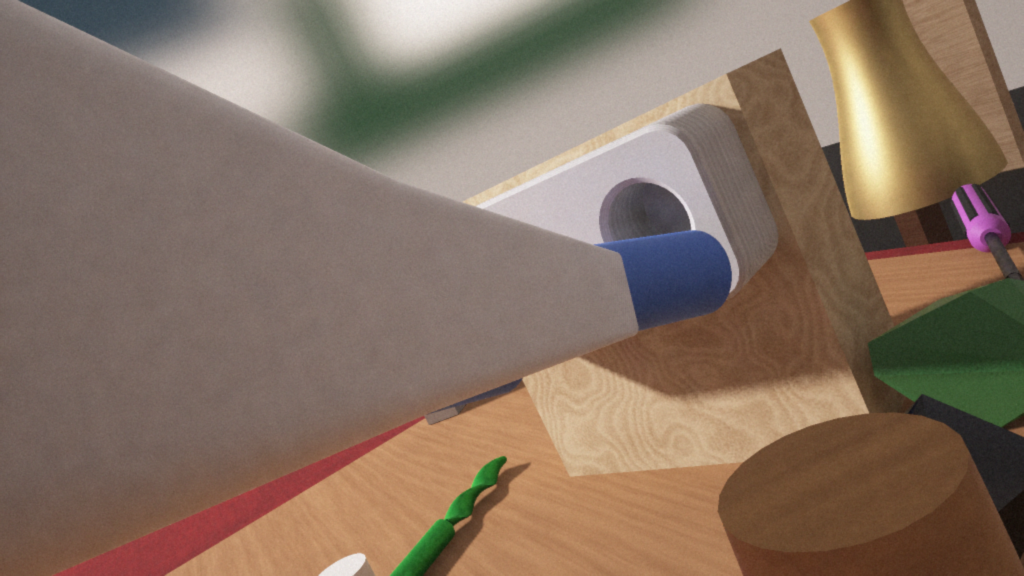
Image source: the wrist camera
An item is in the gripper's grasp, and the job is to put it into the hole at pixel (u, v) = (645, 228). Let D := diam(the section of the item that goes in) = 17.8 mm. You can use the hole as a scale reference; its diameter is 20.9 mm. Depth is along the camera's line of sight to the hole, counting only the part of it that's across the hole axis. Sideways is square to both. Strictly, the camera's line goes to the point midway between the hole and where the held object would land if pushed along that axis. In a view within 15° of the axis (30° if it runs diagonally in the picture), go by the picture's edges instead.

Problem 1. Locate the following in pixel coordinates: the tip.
(696, 272)

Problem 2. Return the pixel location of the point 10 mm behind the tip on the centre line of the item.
(663, 279)

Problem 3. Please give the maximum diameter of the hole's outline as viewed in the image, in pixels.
91

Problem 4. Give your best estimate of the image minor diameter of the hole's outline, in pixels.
78

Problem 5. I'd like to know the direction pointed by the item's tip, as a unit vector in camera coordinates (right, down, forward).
[0.81, -0.14, 0.57]

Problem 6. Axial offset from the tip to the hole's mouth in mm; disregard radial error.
10.2 mm

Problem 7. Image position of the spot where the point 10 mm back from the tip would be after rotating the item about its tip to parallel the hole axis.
(676, 291)

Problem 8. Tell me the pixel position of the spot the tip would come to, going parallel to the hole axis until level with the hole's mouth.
(715, 255)

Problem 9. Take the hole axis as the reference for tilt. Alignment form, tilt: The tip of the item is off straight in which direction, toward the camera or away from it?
The tip is off straight by 6° toward the camera.

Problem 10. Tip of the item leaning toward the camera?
Yes

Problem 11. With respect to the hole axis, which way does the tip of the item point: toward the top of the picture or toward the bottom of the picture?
Down

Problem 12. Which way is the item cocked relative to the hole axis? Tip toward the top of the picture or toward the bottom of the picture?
Down

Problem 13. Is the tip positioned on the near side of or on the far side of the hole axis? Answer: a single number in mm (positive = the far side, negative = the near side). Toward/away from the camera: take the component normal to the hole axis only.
-9.2

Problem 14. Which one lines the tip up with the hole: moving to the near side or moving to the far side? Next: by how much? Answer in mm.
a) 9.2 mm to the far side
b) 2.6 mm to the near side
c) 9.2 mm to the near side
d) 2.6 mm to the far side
a
